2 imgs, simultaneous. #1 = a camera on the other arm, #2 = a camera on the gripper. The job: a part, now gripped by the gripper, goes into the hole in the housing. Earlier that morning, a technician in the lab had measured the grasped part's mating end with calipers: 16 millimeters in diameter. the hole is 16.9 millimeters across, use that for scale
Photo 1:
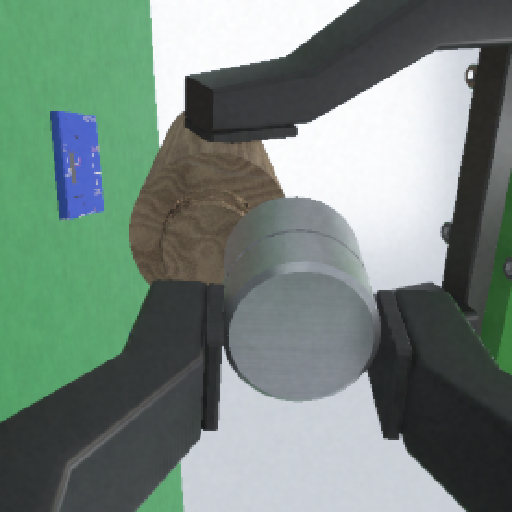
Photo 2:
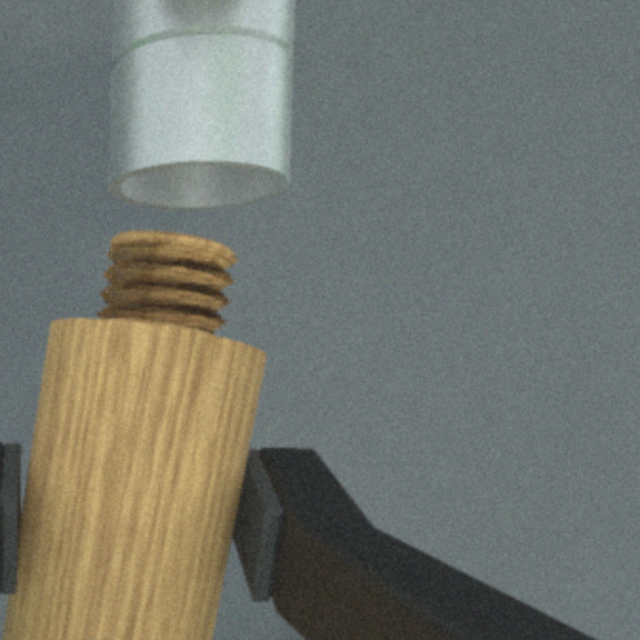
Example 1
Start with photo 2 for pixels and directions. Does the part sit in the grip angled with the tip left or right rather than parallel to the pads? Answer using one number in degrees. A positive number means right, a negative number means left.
+8
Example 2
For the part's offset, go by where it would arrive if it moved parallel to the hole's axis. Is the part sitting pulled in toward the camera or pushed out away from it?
Pushed out away from the camera, 11.5 mm.
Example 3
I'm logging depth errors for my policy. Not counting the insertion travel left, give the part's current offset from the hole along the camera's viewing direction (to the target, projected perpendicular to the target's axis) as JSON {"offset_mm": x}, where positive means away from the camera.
{"offset_mm": 11.5}
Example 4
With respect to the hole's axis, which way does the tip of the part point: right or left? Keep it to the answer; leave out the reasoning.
right
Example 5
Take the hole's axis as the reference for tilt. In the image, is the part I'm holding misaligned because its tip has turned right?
Yes
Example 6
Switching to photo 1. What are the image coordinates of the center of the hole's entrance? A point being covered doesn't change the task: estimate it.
(291, 260)
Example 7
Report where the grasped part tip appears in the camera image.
(210, 253)
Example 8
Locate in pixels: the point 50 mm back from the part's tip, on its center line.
(211, 188)
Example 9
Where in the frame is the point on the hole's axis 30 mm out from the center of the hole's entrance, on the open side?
(282, 191)
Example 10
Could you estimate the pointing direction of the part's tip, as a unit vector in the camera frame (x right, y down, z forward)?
[-0.05, 0.33, -0.94]
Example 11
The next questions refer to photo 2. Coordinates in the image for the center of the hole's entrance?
(197, 187)
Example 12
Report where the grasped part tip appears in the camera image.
(173, 246)
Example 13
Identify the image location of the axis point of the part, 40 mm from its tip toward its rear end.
(117, 567)
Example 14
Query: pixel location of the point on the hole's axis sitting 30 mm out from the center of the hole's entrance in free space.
(189, 459)
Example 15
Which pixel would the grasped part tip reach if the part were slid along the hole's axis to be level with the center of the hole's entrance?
(174, 213)
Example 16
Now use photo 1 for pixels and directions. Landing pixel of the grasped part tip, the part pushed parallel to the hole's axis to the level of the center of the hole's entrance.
(210, 263)
